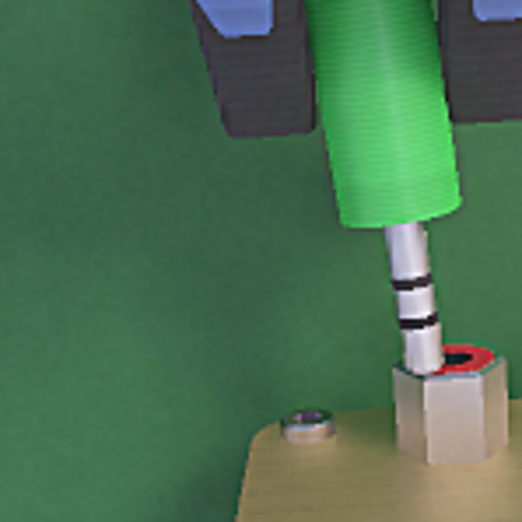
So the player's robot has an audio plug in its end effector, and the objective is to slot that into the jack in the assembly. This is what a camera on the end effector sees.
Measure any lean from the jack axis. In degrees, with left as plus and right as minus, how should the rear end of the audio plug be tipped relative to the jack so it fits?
-5°
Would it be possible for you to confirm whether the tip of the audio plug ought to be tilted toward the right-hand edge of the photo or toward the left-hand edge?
It ought to be tilted toward the left-hand edge.
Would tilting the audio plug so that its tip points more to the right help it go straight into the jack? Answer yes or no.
no
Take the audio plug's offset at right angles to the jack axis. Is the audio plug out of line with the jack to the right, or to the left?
left
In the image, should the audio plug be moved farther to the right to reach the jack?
Yes
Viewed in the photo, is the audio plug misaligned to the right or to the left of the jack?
Left
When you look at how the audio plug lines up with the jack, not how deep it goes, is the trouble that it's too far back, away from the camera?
No
